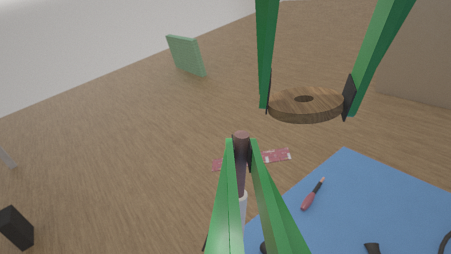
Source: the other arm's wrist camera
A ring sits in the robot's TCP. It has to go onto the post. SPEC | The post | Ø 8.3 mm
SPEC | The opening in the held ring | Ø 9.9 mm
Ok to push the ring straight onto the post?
No. Tilt the ring's back end 10.5 degrees to the right and 3.7 degrees nearer to the camera, pivoting on its leading end. Move the ring 31 mm to the left and 9 mm nearer to the camera. Then push it straight on.

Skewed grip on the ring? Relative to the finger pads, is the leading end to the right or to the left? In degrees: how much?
10.2 degrees right
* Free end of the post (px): (241, 134)
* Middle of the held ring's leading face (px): (304, 108)
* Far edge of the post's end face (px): (242, 130)
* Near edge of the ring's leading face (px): (305, 124)
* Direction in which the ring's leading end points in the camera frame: [0.15, 0.89, 0.43]
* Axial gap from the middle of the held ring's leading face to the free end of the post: 16 mm
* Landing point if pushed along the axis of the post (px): (298, 133)
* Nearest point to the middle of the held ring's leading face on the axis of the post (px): (243, 108)
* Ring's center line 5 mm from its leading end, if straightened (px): (305, 99)
